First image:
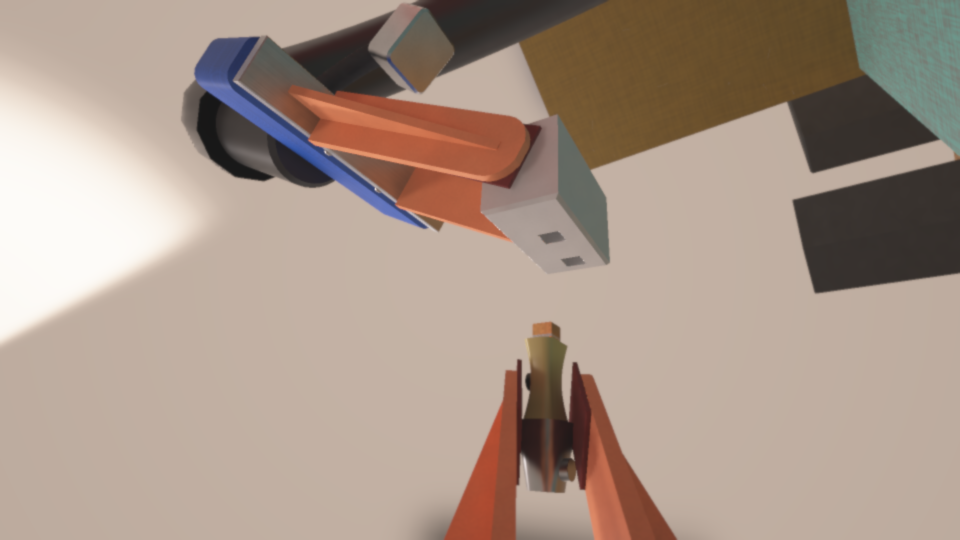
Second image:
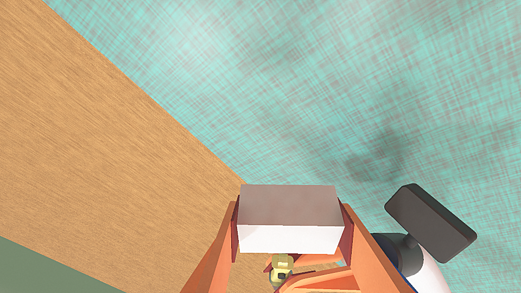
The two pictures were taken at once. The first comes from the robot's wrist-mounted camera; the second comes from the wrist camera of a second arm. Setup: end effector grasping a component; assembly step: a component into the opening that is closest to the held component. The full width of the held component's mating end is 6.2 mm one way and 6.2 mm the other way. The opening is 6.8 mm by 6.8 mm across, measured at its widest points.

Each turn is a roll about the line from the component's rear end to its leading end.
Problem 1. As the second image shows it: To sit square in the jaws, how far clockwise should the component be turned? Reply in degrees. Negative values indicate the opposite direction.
-31

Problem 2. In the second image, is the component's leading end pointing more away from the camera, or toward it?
Toward

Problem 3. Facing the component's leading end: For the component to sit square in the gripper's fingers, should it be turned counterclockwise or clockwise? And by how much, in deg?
31 degrees counterclockwise

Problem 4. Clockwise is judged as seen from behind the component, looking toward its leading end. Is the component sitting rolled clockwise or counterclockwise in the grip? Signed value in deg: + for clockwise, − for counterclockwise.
-31

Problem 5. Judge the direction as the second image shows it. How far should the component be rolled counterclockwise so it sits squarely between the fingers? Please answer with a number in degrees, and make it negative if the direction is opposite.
+31
